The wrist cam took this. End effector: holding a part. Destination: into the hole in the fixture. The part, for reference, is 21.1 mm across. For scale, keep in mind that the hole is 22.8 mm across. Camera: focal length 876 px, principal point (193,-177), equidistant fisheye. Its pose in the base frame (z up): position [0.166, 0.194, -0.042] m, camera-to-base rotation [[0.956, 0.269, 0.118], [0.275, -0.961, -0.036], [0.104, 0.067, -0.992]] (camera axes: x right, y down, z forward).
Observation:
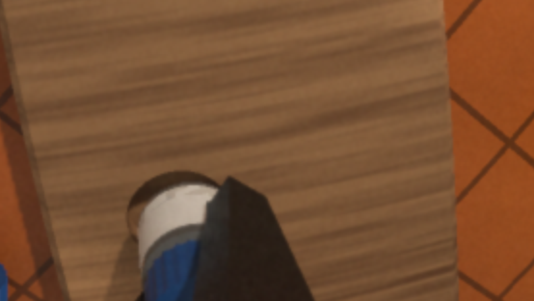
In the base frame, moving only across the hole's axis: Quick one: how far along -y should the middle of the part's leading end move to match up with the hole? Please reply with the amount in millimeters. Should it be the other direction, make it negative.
3.8
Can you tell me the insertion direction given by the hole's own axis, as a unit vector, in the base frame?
[0.00, 0.00, -1.00]
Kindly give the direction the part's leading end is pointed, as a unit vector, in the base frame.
[0.02, -0.01, -1.00]
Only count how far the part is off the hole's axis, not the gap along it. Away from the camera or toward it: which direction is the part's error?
Toward the camera.
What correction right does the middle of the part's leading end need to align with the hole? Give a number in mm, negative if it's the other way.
-1.8
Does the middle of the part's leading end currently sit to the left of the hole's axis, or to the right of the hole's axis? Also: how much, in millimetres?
right, 1.8 mm
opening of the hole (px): (179,216)
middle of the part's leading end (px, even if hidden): (189,222)
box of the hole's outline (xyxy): [126, 170, 231, 260]
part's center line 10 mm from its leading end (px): (193,246)
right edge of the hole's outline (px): (231,206)
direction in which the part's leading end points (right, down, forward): [-0.09, -0.06, 0.99]
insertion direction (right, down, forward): [-0.10, -0.07, 0.99]
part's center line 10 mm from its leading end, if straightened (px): (194,247)
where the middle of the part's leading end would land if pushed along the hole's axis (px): (185,202)
